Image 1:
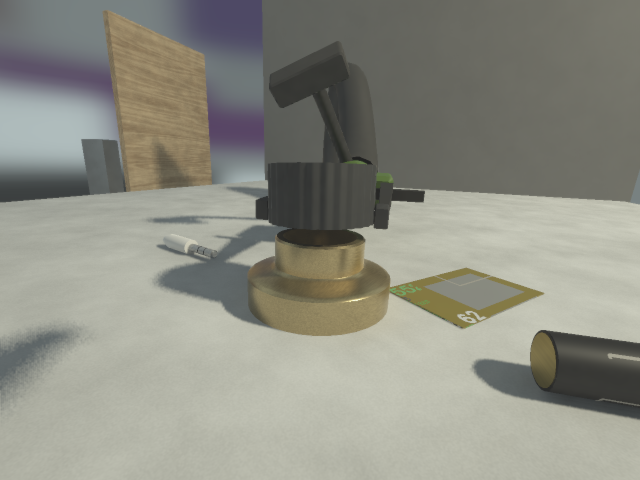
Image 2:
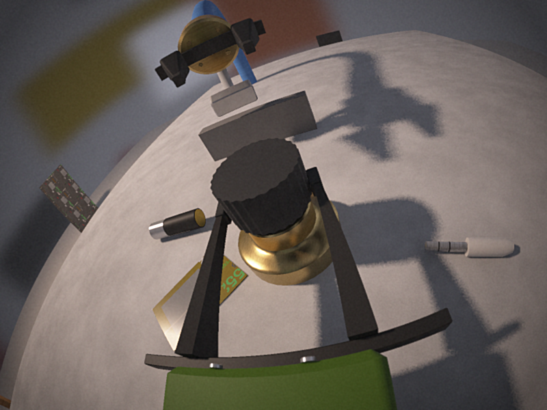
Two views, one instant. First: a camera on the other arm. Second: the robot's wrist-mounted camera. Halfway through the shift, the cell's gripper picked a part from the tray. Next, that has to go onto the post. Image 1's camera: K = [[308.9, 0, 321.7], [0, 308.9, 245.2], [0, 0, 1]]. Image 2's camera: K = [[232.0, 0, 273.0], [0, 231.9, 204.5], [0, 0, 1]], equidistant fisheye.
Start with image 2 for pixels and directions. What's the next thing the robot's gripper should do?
Swing the part's rear end 3.1 degrees further from the camera, pivoting on its bottom. Then guide it straight on.
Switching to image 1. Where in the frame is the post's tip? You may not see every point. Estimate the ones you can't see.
(320, 235)
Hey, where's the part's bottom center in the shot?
(321, 221)
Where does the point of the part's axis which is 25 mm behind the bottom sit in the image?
(322, 173)
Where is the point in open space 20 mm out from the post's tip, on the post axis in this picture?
(321, 198)
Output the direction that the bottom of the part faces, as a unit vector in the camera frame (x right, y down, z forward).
[-0.02, 0.98, 0.21]
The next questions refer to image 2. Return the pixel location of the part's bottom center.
(270, 199)
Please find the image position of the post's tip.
(275, 207)
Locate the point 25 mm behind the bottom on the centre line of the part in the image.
(255, 171)
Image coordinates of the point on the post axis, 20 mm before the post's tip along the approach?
(263, 186)
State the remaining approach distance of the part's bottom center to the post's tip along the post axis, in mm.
7.7 mm
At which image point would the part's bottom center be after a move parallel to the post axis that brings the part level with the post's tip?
(274, 207)
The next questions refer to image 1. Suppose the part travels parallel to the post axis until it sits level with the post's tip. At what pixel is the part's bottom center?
(320, 235)
